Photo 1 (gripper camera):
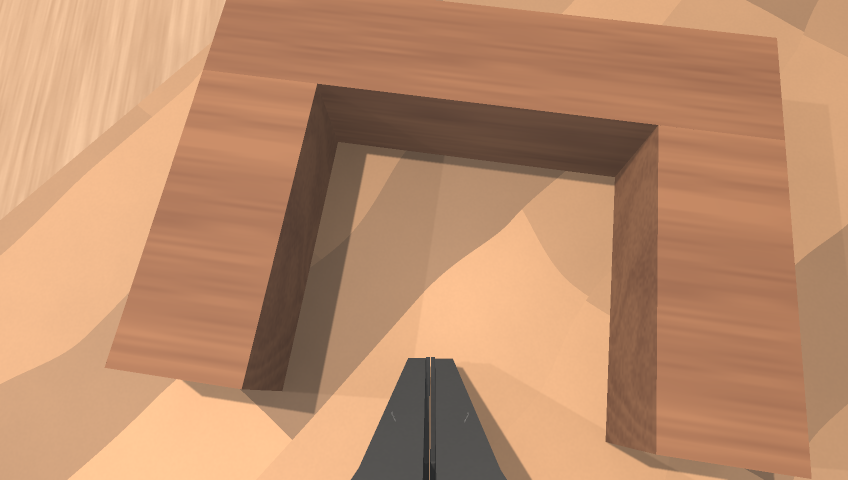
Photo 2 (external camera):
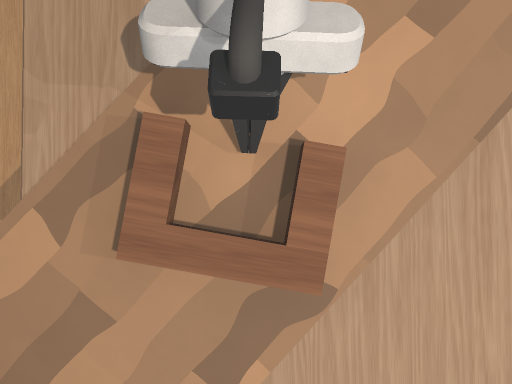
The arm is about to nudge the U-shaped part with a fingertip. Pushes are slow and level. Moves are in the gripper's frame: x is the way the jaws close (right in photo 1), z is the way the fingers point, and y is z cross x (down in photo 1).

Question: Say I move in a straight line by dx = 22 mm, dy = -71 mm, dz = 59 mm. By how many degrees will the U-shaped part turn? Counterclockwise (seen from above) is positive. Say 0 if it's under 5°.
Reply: 0

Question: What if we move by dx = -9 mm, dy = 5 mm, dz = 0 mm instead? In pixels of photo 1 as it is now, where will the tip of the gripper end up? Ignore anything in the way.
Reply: (393, 384)
